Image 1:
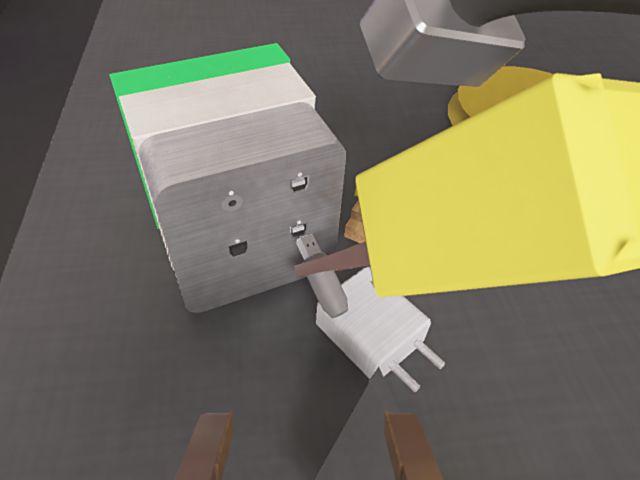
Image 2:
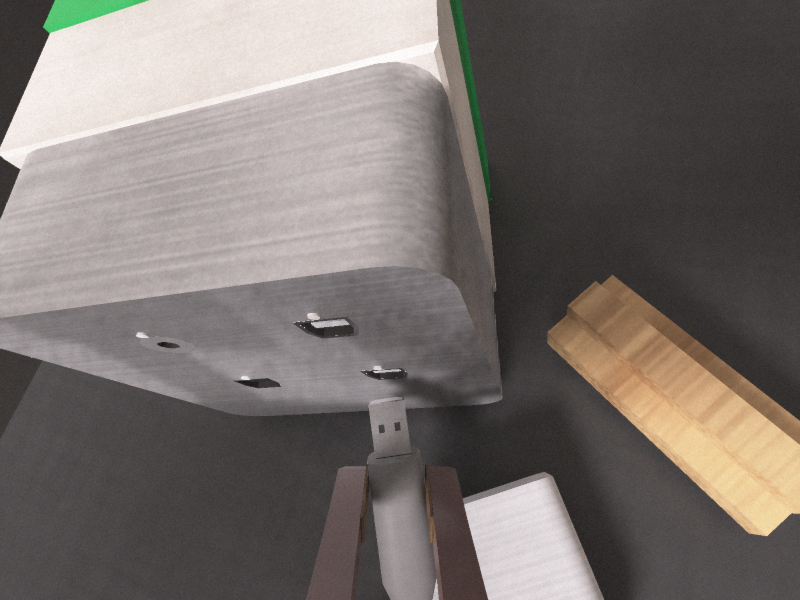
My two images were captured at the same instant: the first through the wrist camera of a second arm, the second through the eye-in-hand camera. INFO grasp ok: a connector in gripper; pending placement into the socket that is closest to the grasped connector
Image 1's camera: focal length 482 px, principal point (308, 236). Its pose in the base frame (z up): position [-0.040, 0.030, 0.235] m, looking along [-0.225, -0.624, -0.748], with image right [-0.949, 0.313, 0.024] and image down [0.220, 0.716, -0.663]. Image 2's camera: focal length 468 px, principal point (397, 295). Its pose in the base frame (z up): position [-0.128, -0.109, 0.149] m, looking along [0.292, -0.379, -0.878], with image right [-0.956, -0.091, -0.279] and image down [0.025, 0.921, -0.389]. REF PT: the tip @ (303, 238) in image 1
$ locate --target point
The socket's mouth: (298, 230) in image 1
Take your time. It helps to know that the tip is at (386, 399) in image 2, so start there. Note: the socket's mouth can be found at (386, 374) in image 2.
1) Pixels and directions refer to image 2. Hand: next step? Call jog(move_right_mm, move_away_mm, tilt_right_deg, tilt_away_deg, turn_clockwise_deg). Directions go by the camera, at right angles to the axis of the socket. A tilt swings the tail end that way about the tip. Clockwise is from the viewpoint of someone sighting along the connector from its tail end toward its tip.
jog(0.0, 0.0, -8, -17, -16)
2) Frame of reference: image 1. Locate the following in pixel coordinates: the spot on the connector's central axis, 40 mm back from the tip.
(336, 307)
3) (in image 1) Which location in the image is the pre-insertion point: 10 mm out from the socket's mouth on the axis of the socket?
(306, 243)
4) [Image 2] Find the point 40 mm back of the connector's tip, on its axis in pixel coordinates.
(410, 583)
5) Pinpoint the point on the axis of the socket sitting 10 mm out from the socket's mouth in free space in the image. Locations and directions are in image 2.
(386, 417)
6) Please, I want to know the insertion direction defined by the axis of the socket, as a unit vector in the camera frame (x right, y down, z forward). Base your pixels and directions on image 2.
[0.00, -0.91, 0.41]
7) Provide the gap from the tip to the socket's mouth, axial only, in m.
0.006 m
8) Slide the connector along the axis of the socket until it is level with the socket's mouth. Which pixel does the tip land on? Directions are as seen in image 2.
(386, 374)
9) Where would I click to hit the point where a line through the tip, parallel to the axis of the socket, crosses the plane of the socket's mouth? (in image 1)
(298, 230)
